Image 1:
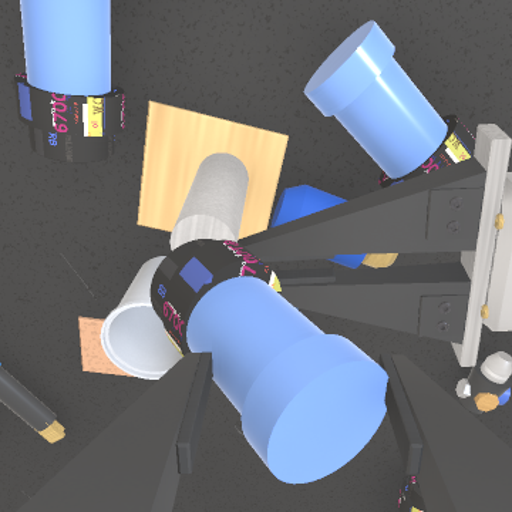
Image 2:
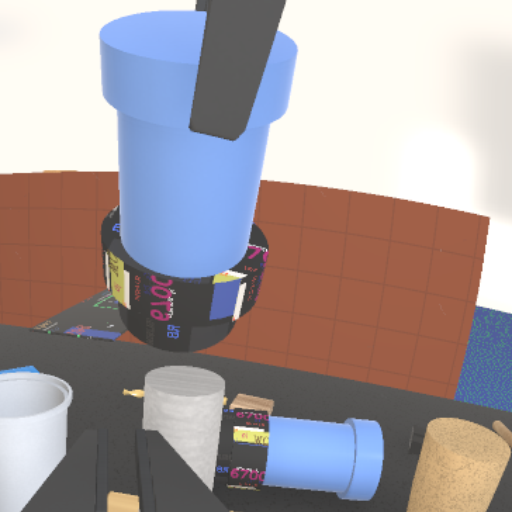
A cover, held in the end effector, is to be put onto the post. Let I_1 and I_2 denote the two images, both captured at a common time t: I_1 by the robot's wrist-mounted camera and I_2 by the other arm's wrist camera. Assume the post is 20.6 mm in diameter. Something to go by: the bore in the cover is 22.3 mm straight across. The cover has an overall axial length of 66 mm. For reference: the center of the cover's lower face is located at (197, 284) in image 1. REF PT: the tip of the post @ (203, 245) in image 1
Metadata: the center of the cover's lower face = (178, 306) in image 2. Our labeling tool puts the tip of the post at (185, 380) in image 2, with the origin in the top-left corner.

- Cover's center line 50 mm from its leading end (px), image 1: (290, 381)
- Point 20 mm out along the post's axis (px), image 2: (190, 303)
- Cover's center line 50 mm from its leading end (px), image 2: (193, 117)
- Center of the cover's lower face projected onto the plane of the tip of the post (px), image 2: (173, 380)
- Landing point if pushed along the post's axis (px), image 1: (206, 253)

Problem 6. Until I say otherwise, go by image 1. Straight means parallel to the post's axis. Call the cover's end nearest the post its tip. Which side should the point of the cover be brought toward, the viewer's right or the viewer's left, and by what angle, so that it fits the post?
The viewer's right, 31.2°

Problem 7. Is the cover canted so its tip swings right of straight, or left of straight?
Left

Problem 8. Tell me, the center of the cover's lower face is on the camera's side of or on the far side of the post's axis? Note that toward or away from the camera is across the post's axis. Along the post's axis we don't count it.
Far side

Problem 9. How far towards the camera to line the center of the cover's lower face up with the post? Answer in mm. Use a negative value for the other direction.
+3

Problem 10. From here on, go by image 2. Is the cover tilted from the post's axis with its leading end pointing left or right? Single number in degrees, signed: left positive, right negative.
+1.7

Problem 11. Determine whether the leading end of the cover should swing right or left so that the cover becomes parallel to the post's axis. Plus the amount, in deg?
Right, 1.7°
